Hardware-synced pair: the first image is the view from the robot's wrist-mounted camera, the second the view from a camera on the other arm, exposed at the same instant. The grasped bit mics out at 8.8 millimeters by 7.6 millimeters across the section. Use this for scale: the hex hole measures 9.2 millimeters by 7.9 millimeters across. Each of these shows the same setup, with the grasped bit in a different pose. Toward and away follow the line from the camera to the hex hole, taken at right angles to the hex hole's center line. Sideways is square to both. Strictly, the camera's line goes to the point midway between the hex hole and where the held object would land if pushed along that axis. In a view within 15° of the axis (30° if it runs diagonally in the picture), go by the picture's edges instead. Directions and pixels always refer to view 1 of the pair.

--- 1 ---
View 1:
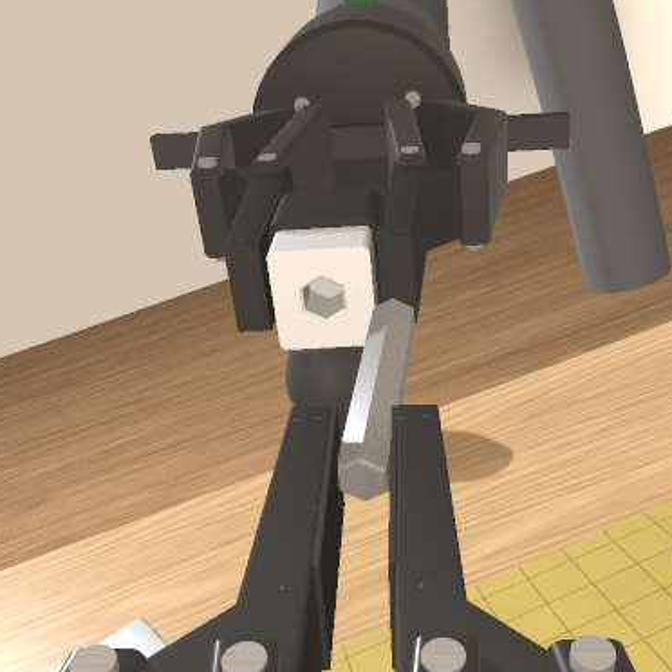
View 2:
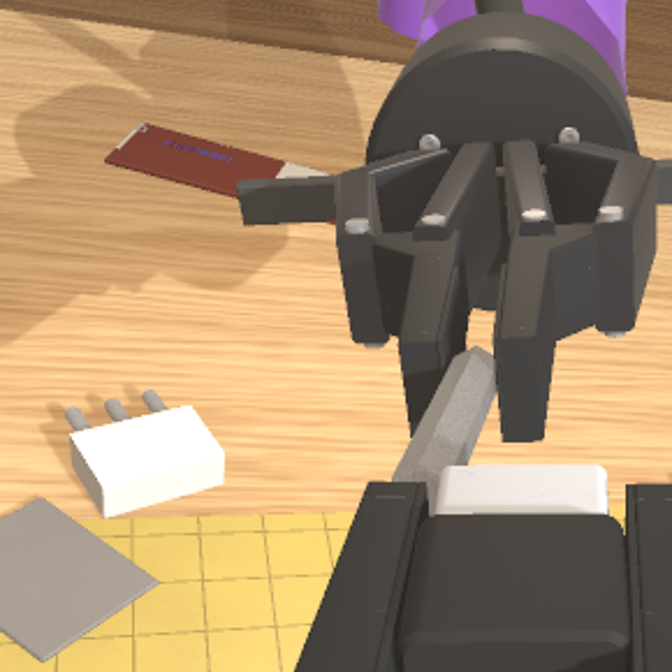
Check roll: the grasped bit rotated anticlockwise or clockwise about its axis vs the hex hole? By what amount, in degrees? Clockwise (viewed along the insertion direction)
0°

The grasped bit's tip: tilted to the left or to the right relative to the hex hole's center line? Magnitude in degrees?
5° right

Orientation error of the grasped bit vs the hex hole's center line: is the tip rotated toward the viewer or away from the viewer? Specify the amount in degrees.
7° toward

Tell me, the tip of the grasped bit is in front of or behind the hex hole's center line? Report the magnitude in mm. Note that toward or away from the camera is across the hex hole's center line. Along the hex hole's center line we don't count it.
2.7 mm in front

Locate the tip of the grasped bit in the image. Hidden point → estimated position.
(394,316)

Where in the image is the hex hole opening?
(323,299)

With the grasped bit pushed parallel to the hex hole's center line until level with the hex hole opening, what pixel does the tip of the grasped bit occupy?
(395,296)

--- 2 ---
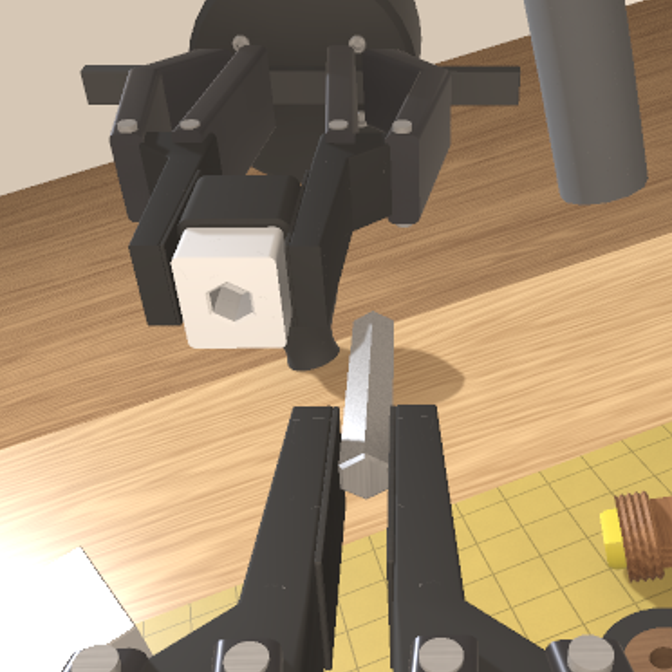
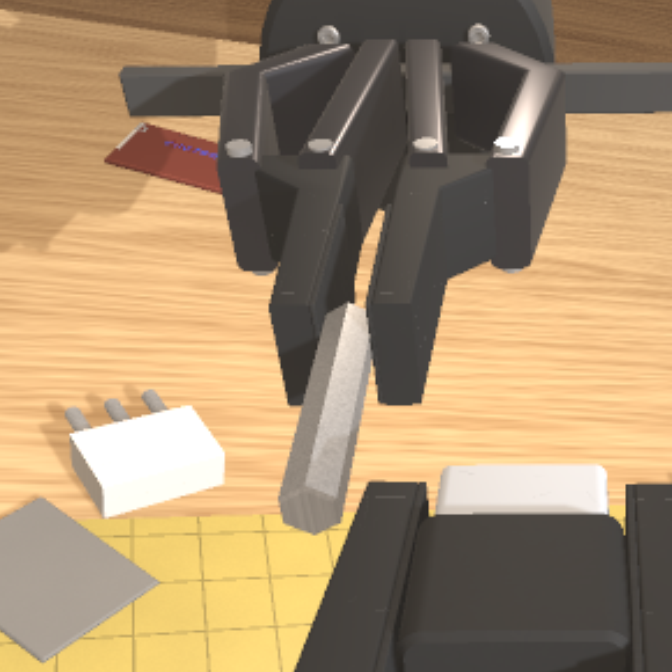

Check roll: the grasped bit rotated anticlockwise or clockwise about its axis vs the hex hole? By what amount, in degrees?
0°

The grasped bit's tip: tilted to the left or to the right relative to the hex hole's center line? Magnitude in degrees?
1° right

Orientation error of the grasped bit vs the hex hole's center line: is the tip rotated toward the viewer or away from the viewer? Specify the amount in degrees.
7° away

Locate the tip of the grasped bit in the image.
(373,329)

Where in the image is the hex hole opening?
(230,304)

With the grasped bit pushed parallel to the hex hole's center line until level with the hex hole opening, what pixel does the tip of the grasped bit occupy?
(375,308)

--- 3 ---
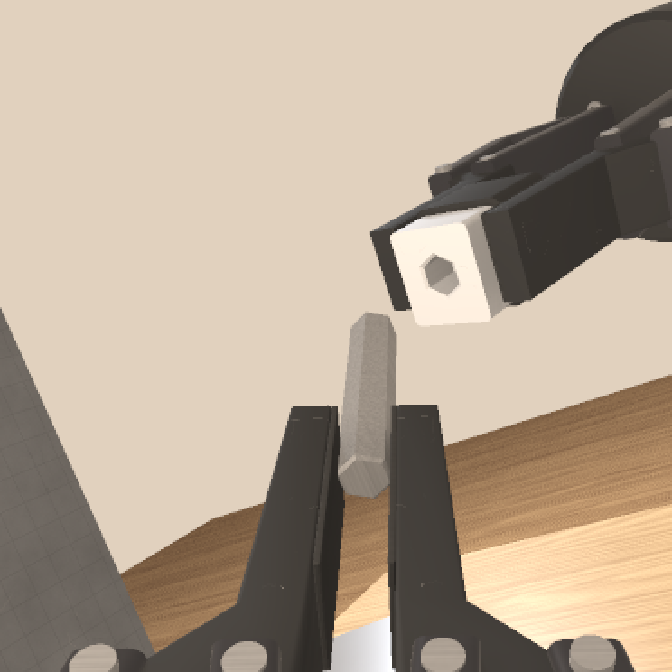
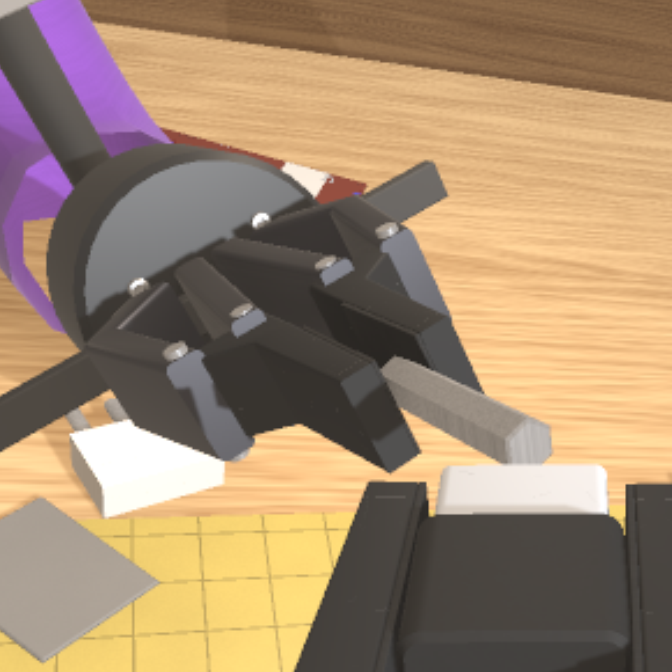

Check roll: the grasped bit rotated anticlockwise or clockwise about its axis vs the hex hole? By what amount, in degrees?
2° clockwise

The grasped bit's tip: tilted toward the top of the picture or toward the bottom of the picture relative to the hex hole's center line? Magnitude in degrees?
22° up

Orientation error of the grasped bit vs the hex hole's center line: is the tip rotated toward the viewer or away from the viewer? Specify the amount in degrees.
27° away

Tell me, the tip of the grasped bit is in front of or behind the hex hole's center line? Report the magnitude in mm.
0.6 mm behind

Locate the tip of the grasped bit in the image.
(373,329)

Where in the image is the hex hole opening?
(439,276)

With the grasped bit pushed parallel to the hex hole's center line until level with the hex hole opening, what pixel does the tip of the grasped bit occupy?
(441,284)

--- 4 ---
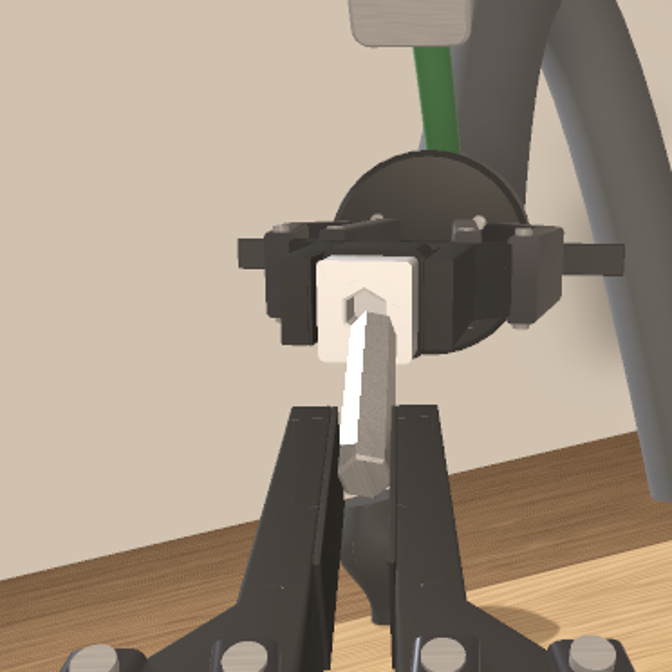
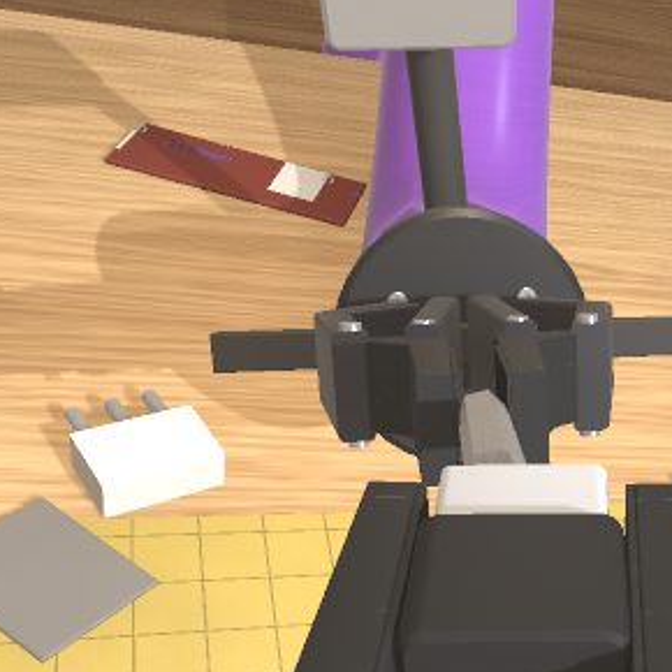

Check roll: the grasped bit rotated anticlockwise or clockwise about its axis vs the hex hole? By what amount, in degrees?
17° anticlockwise

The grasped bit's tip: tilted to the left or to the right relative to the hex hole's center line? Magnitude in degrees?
6° left

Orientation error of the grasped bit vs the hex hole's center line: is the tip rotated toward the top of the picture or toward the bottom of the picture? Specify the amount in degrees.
19° up

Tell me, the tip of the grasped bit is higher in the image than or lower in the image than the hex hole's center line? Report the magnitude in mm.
0.9 mm lower

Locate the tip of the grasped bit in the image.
(373,329)

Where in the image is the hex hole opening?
(364,312)

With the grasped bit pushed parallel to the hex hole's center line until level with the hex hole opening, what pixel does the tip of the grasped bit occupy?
(385,317)

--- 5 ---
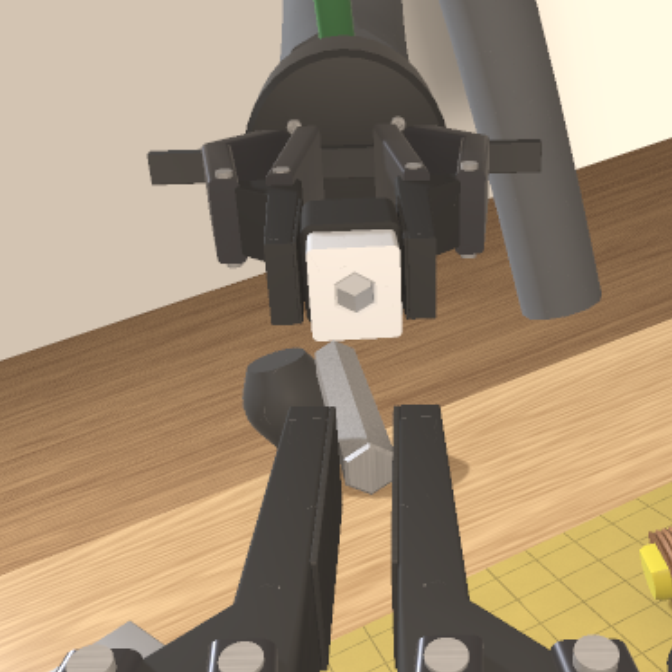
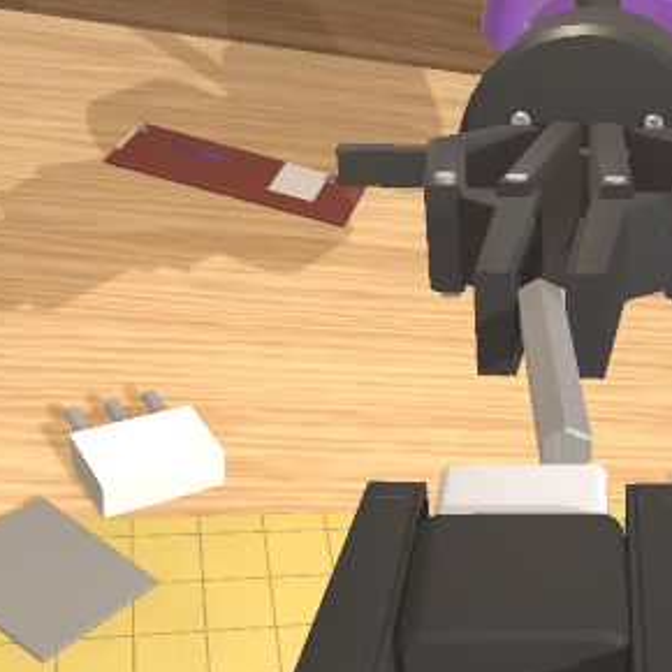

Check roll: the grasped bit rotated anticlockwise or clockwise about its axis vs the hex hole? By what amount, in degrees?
0°

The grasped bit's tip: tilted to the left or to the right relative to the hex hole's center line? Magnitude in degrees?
6° left

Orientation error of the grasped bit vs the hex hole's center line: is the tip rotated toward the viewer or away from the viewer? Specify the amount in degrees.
5° away

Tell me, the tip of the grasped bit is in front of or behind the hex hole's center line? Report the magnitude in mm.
3.2 mm behind

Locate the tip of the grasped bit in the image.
(334,360)

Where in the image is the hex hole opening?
(355,294)

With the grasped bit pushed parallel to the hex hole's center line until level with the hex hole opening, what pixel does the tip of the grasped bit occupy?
(332,309)

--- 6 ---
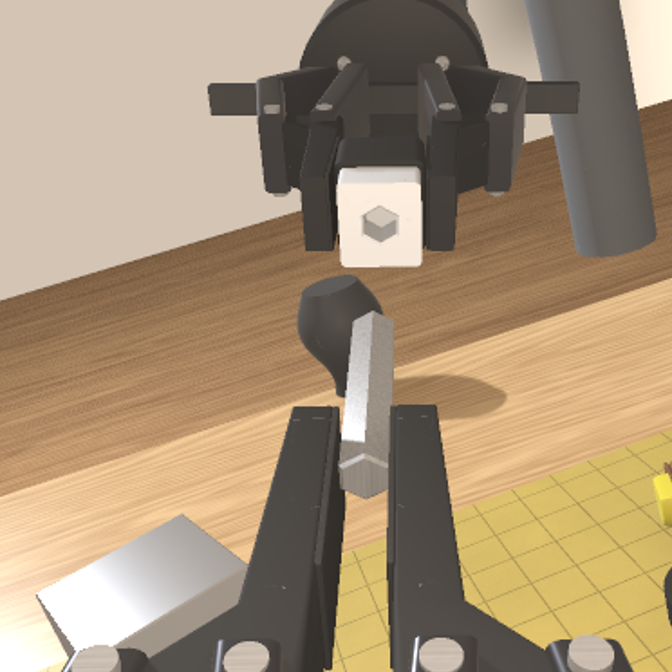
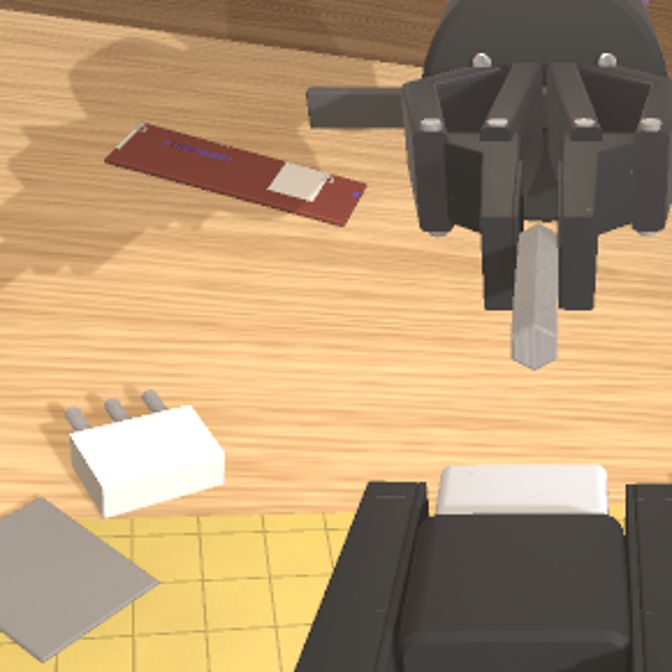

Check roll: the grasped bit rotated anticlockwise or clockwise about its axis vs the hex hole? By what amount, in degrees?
0°

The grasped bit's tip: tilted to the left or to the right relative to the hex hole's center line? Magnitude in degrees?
0°

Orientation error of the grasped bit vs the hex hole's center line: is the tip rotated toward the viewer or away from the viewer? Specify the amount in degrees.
0°

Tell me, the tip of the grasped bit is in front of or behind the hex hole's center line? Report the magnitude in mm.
0.0 mm

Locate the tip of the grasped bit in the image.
(373,329)

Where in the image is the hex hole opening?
(380,226)

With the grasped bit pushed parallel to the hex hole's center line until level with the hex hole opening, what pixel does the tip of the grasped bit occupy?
(380,226)
